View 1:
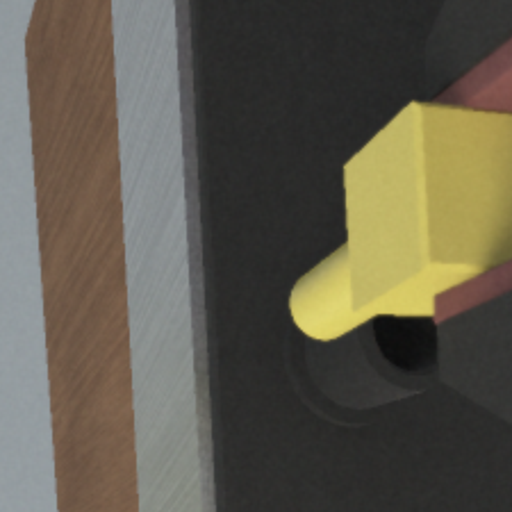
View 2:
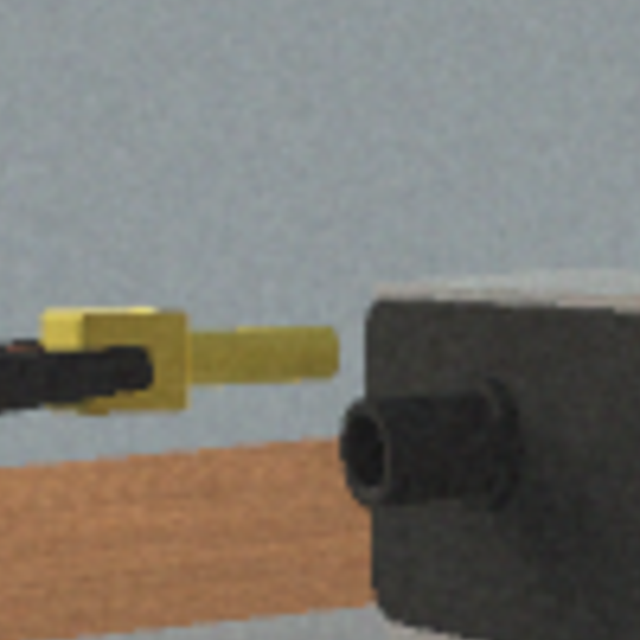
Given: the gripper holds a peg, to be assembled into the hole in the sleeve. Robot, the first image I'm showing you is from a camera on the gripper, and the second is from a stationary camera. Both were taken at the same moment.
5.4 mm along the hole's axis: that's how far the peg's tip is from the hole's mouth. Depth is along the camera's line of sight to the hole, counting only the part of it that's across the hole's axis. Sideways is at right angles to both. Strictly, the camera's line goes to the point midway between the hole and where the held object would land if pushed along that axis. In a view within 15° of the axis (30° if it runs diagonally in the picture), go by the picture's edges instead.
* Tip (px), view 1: [322, 305]
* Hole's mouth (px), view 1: [414, 327]
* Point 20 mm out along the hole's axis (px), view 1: [504, 288]
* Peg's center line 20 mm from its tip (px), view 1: [398, 254]
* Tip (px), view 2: [327, 353]
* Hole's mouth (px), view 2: [364, 453]
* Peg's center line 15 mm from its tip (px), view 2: [225, 356]
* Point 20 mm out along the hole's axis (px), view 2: [228, 465]
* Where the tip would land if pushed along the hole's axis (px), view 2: [364, 350]
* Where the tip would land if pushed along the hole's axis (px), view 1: [304, 315]
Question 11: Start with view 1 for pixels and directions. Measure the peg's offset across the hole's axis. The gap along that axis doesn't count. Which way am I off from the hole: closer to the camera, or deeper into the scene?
Closer to the camera.
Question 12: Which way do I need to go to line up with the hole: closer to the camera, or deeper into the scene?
Deeper into the scene.
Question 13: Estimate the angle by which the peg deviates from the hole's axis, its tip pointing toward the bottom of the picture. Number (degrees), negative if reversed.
1.8
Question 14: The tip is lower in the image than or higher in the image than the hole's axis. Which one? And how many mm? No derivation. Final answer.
6.6 mm higher
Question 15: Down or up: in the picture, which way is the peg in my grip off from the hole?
up
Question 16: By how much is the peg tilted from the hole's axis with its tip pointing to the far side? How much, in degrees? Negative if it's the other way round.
1.4
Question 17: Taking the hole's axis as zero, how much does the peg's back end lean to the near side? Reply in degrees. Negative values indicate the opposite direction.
1.4
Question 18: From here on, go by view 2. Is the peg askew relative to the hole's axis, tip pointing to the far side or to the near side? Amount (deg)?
1.3° to the far side
